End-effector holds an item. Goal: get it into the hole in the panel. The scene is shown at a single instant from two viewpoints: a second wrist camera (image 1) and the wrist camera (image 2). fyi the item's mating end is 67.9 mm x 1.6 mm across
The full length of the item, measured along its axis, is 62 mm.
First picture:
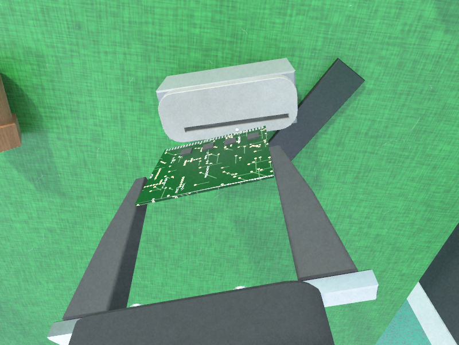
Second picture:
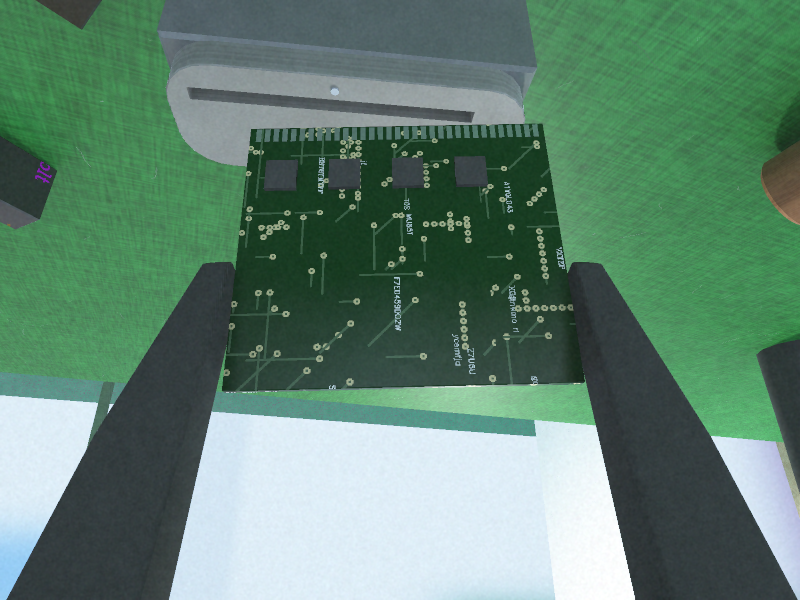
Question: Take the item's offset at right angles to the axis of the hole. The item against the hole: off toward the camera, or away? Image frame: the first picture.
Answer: away
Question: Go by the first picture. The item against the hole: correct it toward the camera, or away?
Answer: toward the camera
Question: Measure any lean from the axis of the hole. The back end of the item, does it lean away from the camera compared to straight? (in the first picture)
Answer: No
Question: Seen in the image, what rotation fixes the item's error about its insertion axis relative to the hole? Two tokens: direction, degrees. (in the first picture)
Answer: clockwise 6.8
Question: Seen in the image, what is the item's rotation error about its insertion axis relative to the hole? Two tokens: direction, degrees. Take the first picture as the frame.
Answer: anticlockwise 6.8
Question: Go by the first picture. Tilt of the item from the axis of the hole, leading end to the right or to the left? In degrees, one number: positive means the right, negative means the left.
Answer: 2.0
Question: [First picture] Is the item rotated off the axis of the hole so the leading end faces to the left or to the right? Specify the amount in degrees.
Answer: Right, 2.0°
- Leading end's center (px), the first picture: (214, 138)
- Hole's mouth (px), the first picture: (236, 123)
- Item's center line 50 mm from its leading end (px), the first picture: (204, 178)
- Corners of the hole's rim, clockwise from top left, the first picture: (184, 127), (289, 113), (289, 118), (185, 132)
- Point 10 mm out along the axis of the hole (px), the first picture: (236, 129)
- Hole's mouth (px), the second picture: (334, 105)
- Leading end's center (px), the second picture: (397, 127)
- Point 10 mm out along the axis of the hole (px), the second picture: (332, 136)
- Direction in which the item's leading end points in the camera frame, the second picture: [-0.02, -0.92, 0.39]
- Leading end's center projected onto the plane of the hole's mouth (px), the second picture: (397, 96)
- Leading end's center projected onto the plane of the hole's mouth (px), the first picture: (215, 132)
